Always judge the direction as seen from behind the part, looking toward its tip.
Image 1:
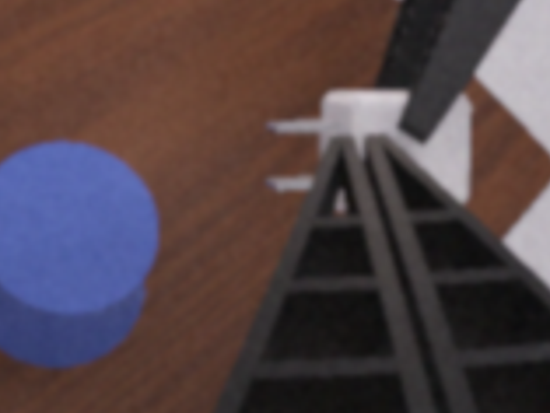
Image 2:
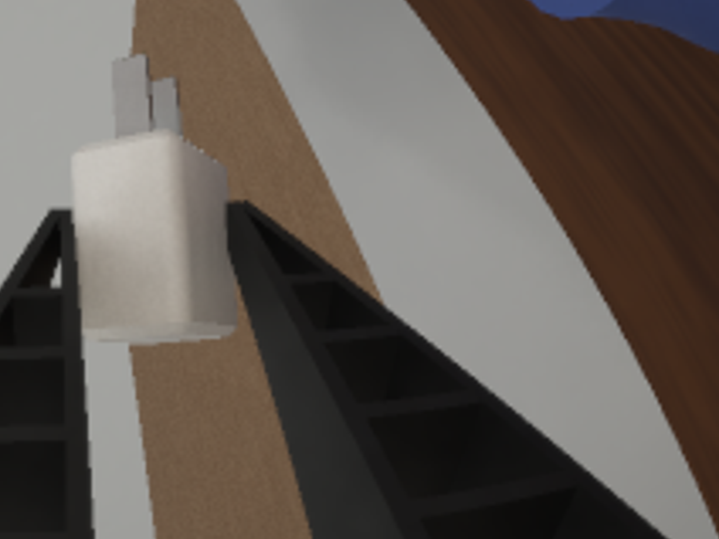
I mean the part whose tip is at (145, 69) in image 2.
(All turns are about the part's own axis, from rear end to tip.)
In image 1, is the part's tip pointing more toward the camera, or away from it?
Toward

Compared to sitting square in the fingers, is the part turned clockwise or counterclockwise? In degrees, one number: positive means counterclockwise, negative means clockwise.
30
